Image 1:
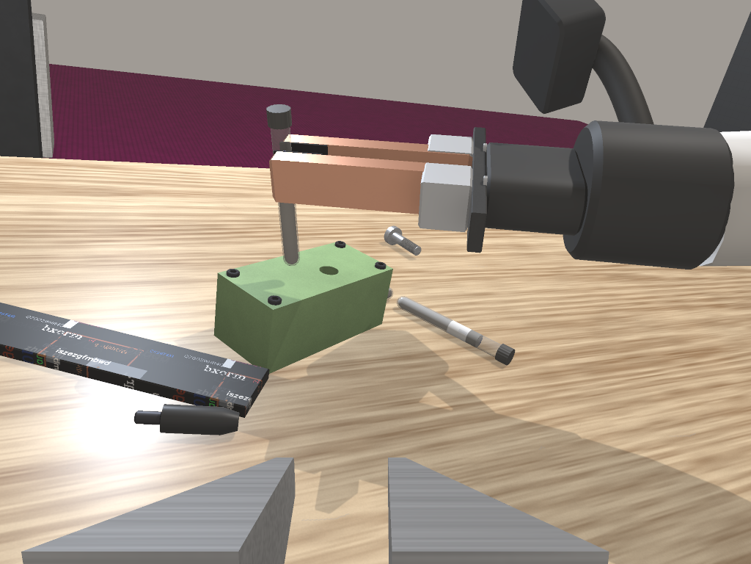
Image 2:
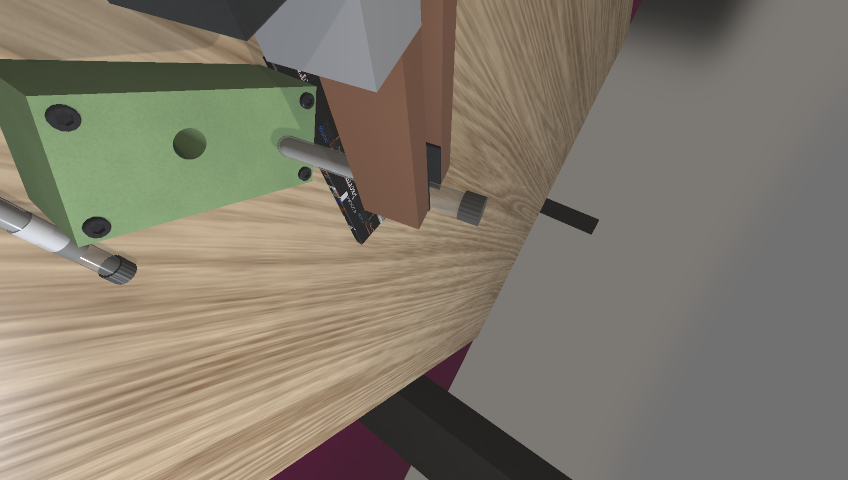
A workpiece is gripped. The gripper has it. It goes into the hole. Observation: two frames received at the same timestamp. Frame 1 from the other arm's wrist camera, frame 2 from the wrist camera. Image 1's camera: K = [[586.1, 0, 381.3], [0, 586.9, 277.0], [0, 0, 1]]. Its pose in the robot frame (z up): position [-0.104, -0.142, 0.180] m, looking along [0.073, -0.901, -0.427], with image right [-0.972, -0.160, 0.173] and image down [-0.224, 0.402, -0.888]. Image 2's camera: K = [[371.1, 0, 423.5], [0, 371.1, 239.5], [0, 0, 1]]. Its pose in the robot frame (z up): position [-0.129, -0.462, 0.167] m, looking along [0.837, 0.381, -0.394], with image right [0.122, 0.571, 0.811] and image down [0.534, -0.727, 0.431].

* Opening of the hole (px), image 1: (328, 270)
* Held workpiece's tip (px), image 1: (292, 264)
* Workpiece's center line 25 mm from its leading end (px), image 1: (288, 222)
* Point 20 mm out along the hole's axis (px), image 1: (333, 237)
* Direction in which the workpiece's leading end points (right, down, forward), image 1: [-0.02, 0.81, 0.59]
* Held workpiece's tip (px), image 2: (279, 143)
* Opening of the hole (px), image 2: (190, 144)
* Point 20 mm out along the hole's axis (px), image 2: (225, 164)
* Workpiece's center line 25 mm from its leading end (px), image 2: (335, 162)
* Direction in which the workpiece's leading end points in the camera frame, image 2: [-0.92, -0.34, 0.21]
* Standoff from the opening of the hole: 10.1 mm
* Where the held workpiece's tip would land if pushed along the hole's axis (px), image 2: (263, 135)
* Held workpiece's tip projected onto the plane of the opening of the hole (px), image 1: (290, 281)
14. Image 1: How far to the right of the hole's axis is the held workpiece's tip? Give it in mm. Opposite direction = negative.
-20.0
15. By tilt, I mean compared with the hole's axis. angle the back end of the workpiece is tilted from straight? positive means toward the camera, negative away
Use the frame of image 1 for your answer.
+10°
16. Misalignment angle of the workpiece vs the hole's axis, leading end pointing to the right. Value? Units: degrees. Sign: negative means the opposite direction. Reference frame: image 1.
9
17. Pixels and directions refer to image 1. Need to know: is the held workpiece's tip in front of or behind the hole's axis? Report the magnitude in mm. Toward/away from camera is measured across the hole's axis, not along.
20.0 mm in front
